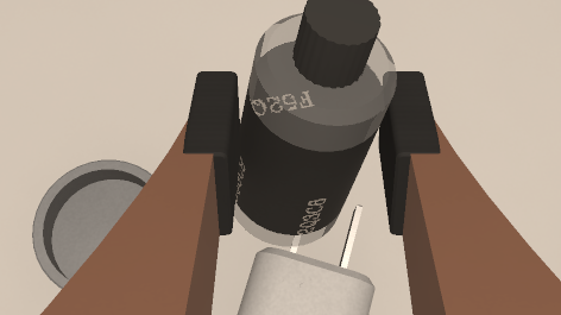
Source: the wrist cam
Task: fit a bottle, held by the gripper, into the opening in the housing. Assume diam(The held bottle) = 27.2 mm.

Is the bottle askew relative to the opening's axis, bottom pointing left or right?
Left
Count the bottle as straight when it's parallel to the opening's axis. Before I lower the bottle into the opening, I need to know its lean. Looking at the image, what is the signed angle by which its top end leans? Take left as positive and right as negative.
-6.2°
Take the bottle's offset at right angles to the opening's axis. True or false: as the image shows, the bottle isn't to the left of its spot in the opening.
True
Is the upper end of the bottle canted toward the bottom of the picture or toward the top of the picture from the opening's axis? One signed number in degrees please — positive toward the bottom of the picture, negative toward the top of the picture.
-15.8
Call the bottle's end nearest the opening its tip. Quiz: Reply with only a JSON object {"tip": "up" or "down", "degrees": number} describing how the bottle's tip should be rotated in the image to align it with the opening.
{"tip": "up", "degrees": 15.8}
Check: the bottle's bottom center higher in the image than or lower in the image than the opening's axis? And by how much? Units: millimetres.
Higher, 6 mm
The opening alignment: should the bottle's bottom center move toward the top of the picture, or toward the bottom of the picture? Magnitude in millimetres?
Down, 6 mm
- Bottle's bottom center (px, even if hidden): (283, 198)
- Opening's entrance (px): (104, 227)
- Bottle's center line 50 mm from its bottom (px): (326, 66)
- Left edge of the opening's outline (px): (43, 226)
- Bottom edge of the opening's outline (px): (98, 288)
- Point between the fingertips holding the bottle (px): (309, 110)
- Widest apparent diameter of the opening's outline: 125 px
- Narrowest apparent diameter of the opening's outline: 115 px
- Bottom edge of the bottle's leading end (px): (285, 242)
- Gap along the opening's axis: 6 mm
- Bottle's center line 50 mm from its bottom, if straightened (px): (298, 131)
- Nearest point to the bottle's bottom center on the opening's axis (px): (100, 221)
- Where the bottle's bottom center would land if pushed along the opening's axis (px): (282, 204)
